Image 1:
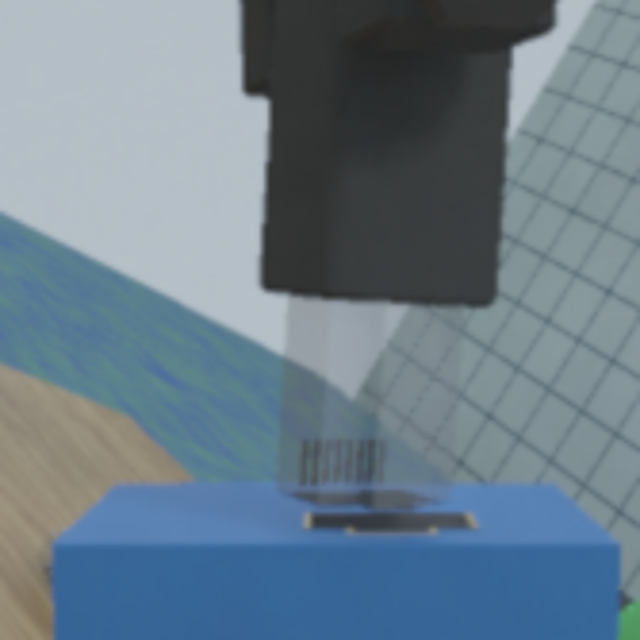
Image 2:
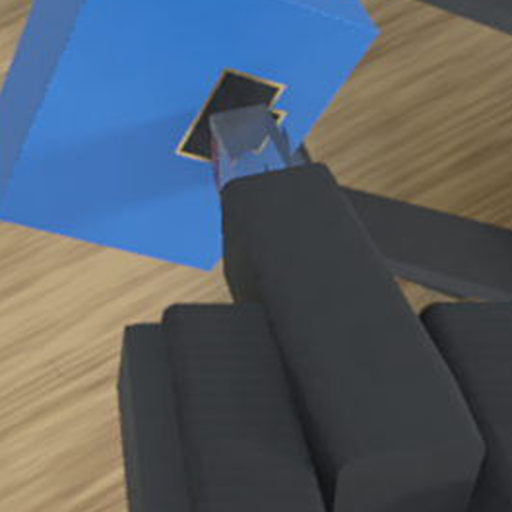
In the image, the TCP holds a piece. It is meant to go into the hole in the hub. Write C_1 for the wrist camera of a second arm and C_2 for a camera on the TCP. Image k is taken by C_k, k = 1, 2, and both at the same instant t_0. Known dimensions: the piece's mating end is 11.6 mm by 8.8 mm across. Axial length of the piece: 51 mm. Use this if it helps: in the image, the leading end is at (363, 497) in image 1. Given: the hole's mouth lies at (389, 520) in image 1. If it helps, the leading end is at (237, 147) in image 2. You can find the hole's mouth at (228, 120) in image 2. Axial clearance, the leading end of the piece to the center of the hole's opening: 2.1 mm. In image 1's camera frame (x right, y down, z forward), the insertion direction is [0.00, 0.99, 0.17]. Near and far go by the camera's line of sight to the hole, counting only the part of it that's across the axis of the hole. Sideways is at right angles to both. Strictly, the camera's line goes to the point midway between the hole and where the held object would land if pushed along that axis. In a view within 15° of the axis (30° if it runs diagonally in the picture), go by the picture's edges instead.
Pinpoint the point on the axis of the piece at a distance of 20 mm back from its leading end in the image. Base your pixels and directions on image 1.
(380, 233)

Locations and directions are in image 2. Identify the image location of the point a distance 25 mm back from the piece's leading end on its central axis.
(301, 283)

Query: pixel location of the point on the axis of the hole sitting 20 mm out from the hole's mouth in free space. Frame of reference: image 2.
(265, 227)

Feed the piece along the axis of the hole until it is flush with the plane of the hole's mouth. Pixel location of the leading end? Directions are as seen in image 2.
(234, 137)

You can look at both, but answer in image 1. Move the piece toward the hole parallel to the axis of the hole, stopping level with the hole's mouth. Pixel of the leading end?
(363, 525)

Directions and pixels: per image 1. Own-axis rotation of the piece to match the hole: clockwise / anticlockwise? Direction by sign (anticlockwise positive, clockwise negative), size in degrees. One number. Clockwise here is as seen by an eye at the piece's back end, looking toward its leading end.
-30

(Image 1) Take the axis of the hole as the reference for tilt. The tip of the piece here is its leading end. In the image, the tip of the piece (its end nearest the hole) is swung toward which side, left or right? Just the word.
left

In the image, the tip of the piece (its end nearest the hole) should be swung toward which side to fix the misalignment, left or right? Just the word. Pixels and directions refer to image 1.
right

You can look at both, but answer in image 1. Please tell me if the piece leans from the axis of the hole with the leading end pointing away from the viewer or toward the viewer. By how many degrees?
1° away

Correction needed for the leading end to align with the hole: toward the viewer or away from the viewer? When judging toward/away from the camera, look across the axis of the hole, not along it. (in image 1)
Away

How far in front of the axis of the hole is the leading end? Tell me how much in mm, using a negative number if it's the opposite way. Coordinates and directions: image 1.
+2.1

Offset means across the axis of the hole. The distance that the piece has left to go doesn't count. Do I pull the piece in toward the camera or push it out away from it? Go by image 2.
Pull it in toward the camera, 3.0 mm.

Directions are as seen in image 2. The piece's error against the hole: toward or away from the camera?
Away
